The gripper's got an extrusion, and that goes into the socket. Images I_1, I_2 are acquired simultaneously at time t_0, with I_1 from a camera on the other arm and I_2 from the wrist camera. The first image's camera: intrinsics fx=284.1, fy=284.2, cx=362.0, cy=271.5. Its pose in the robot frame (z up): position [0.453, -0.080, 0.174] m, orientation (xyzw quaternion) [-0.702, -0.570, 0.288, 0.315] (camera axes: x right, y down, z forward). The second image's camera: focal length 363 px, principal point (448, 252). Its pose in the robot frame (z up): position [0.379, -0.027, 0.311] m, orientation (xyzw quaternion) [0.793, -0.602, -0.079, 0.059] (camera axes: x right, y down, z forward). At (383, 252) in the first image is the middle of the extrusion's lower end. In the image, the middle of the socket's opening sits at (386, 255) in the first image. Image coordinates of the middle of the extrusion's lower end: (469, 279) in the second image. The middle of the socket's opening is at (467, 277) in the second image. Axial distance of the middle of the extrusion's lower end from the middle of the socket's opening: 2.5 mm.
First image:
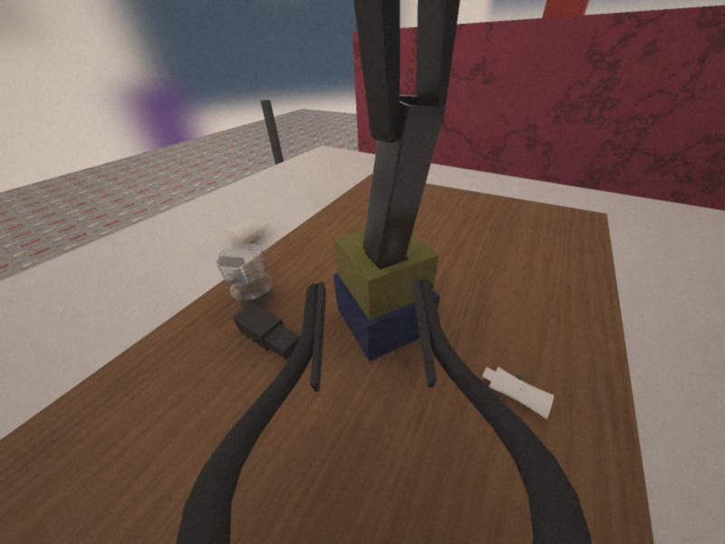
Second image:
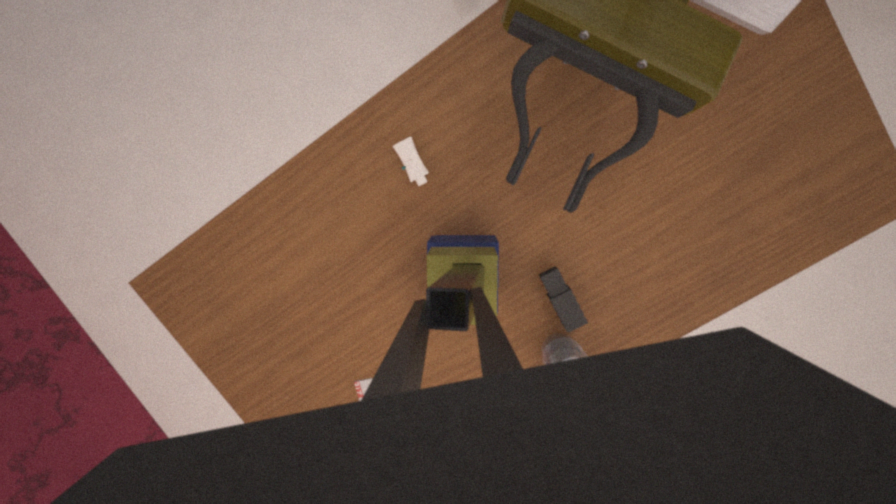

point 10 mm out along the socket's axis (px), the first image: (386, 241)
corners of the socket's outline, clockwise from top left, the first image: (363, 251), (391, 242), (409, 259), (379, 269)
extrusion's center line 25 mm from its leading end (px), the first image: (391, 216)
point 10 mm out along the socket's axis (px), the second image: (467, 281)
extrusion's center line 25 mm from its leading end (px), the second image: (464, 286)
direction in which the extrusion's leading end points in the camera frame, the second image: [0.18, -0.10, 0.98]
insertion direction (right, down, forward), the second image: [0.05, -0.19, 0.98]
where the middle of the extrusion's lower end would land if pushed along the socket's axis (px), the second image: (469, 278)
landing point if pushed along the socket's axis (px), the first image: (383, 255)
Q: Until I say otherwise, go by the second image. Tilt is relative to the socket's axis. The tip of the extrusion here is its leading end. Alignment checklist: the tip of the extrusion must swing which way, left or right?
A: left
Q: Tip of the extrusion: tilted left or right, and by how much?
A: Right by 8°
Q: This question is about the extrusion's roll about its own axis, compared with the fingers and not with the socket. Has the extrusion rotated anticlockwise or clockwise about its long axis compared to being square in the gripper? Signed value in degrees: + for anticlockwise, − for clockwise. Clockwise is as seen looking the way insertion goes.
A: -13
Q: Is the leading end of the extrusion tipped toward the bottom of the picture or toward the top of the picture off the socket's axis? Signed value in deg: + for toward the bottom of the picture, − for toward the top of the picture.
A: 5
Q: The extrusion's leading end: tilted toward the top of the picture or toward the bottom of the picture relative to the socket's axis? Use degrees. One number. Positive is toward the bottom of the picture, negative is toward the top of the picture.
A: 5
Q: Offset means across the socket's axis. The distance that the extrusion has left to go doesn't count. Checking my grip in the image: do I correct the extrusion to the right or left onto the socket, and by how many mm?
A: Left, 1.4 mm
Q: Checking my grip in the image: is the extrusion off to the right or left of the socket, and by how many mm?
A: Right, 1.4 mm
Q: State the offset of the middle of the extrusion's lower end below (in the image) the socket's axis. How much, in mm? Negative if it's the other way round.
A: 0.5
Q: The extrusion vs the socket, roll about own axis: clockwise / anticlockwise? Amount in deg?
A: 0 degrees
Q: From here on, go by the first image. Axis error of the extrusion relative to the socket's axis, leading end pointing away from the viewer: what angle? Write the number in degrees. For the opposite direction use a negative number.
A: 1
